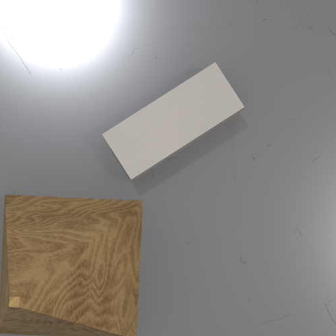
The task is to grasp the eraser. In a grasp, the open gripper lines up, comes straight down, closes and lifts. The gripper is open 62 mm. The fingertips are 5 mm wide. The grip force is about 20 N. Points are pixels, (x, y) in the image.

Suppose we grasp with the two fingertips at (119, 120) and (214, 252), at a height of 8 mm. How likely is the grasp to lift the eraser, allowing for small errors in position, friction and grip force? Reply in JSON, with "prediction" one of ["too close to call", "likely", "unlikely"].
{"prediction": "too close to call"}
